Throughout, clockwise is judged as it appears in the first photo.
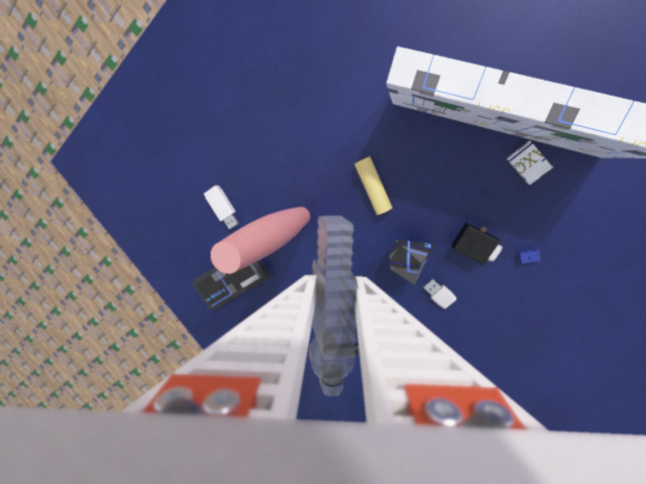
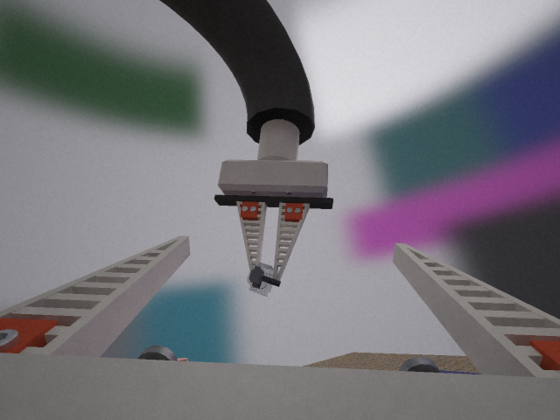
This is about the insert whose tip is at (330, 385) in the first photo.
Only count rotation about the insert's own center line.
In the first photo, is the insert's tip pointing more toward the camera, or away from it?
Away

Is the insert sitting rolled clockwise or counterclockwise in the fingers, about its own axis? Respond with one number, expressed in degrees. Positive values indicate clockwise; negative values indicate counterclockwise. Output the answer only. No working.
-14

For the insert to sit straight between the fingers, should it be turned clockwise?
Yes
